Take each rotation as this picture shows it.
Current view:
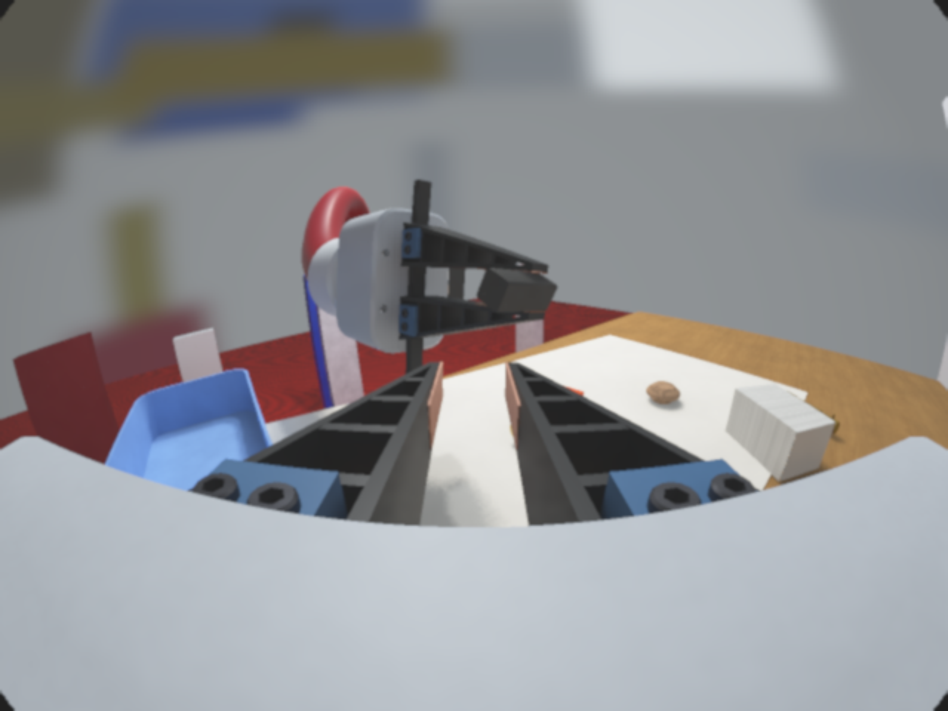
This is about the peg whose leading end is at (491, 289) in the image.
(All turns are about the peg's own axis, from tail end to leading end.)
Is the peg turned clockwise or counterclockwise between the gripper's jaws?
clockwise
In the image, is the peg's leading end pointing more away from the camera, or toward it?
toward
